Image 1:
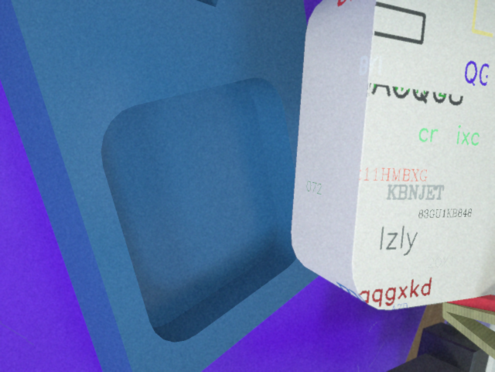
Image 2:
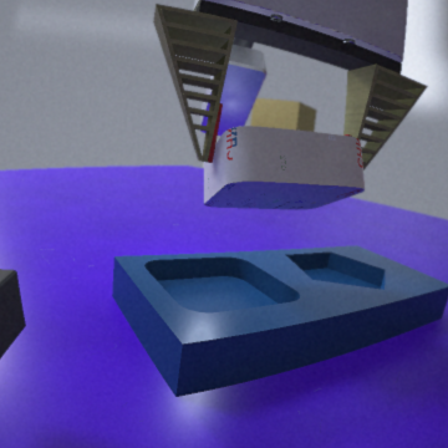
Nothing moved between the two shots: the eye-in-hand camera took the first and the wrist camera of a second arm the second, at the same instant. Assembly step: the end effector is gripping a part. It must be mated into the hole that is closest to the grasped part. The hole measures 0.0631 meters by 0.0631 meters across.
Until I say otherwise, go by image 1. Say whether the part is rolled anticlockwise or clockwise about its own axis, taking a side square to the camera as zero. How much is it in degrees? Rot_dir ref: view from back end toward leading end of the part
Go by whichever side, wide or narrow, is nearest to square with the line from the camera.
clockwise, 1°
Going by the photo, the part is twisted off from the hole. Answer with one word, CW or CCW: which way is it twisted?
CW
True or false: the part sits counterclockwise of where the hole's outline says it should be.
False.
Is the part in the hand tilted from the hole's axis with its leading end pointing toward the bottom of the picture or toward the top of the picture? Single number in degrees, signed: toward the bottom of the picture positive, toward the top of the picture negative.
-4
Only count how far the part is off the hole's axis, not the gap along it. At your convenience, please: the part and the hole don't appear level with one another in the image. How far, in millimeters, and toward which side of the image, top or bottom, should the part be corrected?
Toward the bottom, 17.7 mm
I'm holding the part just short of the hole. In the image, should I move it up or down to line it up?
down
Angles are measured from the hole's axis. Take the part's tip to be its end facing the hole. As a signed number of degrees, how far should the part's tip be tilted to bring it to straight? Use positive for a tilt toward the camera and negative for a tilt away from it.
+21°
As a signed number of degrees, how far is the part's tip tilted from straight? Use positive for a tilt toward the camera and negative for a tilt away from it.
-21°
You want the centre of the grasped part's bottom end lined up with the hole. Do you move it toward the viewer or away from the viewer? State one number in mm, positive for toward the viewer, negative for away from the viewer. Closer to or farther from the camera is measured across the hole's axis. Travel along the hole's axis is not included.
15.6
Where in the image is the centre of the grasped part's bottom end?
(407, 143)
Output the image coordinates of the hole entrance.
(225, 201)
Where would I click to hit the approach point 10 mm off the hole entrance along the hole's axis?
(249, 205)
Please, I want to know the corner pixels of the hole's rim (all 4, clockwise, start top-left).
(87, 116), (277, 71), (308, 252), (161, 360)
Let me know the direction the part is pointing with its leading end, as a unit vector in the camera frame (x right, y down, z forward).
[-0.40, -0.12, 0.91]
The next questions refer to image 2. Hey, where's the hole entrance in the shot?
(220, 279)
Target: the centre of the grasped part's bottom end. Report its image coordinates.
(279, 198)
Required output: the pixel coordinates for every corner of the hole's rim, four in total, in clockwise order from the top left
(138, 260), (239, 256), (310, 298), (189, 315)
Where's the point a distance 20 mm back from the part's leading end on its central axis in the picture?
(277, 154)
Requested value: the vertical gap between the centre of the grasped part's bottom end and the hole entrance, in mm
45.0 mm
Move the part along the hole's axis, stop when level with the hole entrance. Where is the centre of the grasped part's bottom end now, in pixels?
(262, 294)
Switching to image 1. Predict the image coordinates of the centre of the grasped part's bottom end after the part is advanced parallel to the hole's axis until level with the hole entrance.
(266, 144)
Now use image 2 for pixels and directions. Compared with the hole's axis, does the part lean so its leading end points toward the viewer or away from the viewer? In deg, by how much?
toward, 19°
